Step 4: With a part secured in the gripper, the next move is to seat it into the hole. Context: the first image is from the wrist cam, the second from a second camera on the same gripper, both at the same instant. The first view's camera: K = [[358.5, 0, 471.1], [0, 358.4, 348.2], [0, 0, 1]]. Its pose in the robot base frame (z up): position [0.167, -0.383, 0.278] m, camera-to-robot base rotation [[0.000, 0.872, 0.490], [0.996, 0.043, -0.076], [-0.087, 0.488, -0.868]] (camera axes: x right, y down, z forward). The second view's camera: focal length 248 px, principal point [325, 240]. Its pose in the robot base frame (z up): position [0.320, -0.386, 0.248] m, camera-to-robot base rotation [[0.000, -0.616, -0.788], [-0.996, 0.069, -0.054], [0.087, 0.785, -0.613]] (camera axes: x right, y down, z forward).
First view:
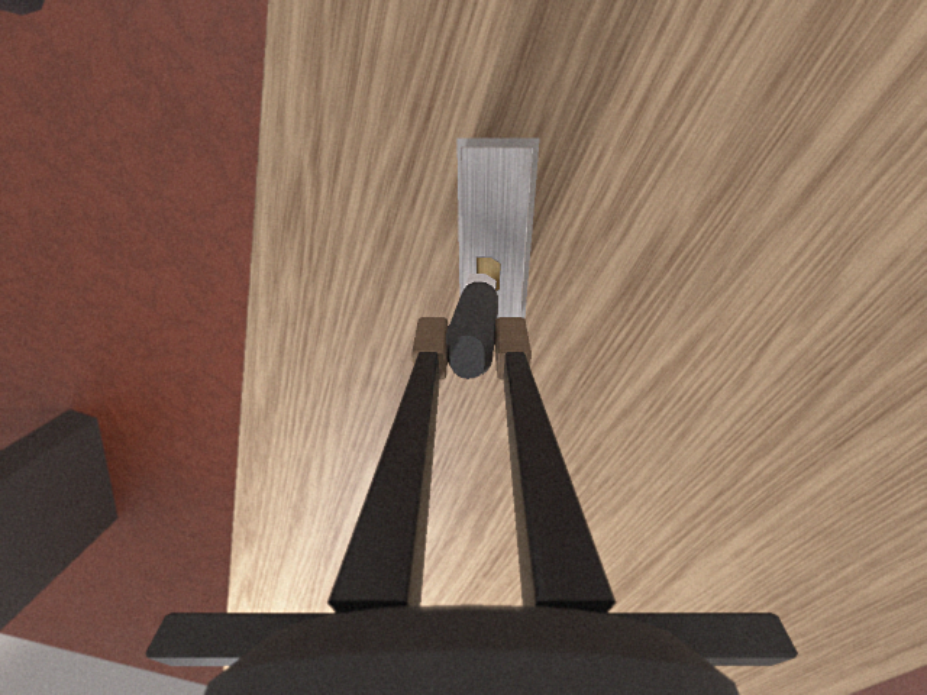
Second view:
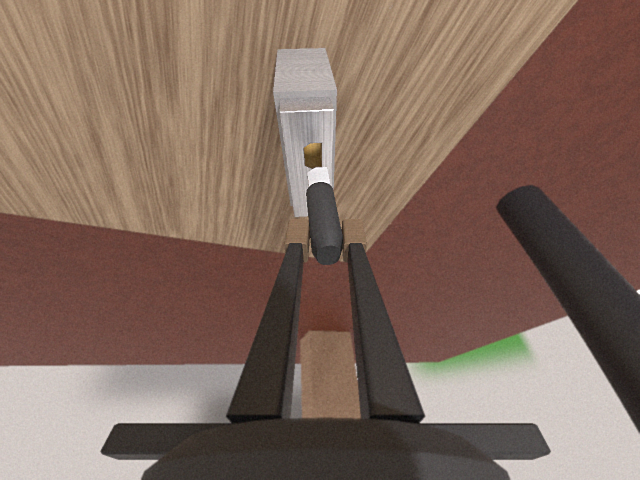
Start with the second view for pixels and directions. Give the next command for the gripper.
Move the part 1.2 mm to the left. Then slide it straight in.
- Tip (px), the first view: [482, 294]
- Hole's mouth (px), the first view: [488, 276]
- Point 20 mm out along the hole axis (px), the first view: [486, 290]
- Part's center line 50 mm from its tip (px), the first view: [469, 348]
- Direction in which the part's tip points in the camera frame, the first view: [0.11, -0.49, 0.86]
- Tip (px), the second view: [317, 180]
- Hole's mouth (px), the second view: [313, 156]
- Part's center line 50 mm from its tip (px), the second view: [327, 245]
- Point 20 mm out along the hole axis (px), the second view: [314, 175]
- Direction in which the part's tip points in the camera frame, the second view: [-0.11, -0.78, 0.61]
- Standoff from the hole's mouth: 25.5 mm
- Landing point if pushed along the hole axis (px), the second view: [314, 156]
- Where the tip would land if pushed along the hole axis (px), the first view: [485, 276]
